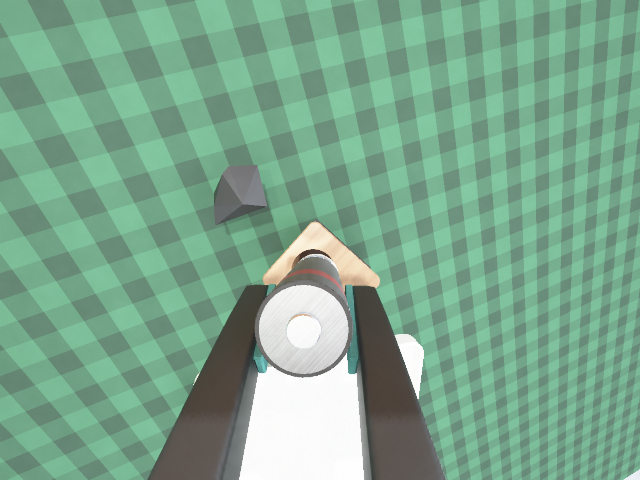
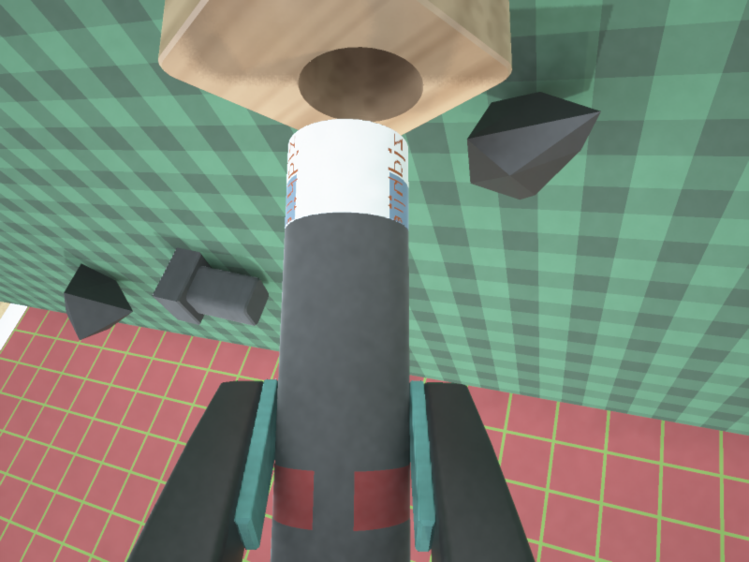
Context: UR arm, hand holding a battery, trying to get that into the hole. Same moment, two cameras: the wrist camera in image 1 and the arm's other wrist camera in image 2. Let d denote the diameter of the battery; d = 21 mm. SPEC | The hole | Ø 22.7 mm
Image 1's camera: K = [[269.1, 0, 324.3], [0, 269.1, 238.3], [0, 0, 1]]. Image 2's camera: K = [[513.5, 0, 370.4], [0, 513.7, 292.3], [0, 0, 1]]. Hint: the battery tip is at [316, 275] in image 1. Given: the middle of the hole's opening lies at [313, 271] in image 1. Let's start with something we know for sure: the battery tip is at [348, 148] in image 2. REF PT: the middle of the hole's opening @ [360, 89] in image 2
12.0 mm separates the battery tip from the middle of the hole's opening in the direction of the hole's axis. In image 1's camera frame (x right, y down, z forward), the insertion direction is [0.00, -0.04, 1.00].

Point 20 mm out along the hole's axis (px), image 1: [311, 278]
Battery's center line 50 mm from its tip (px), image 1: [309, 304]
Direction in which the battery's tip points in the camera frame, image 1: [0.01, -0.02, 1.00]
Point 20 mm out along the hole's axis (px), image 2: [358, 192]
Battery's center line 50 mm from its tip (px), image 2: [343, 442]
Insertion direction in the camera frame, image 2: [0.02, -0.98, 0.21]
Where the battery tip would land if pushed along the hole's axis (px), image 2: [350, 87]
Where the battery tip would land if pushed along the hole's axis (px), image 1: [316, 271]
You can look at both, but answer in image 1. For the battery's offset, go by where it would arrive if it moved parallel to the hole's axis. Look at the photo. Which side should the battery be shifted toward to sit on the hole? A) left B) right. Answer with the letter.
A
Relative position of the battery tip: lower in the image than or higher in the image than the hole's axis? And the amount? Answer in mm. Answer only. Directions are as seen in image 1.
0 mm
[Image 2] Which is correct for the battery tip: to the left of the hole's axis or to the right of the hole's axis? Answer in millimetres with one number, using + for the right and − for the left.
-2
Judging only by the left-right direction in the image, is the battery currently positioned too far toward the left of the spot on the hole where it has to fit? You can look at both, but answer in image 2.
Yes
